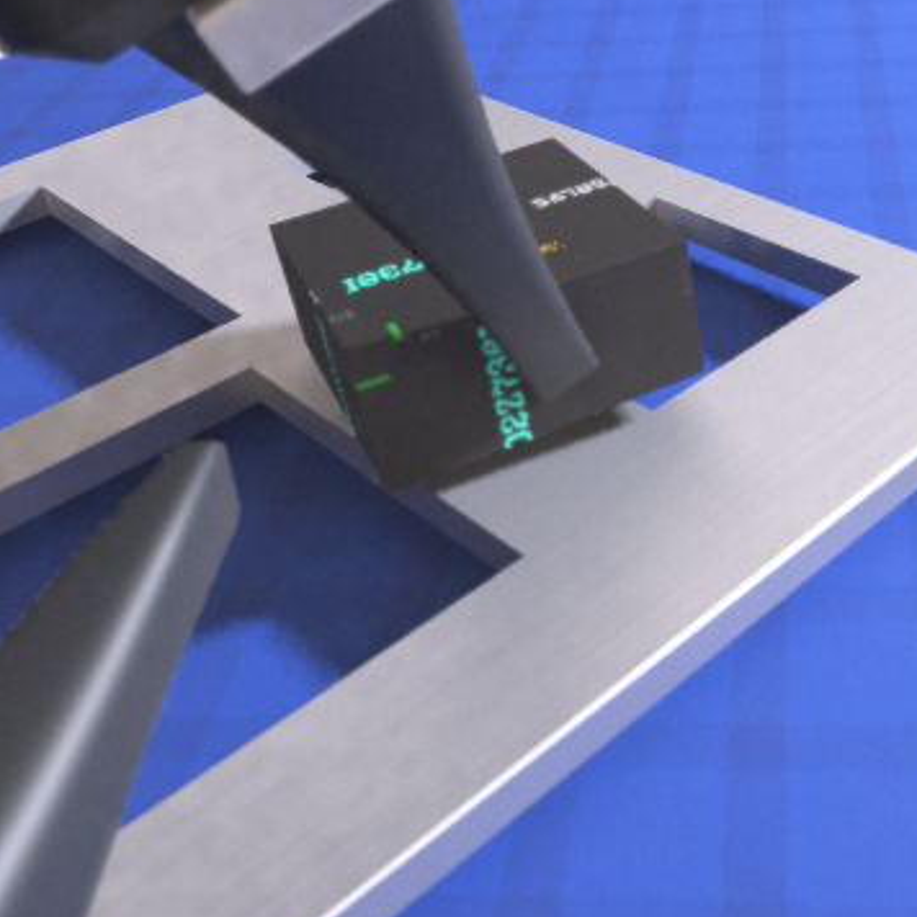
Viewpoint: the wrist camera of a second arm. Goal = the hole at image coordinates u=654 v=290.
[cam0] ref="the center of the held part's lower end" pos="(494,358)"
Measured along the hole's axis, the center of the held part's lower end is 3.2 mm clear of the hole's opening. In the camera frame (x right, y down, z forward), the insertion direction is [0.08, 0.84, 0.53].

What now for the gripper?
Tilt the held part's upper end 3 degrees right and 2 degrees closer to the camera, pivoting on its bottom. Roll it 18 degrees counterclockwise, as seen from its upper end. Move the held part 25.2 mm right and 19.1 mm farther from the camera. Then push it straight in.
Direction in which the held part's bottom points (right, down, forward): [0.13, 0.85, 0.50]
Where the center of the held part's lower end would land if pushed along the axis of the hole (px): (497,376)
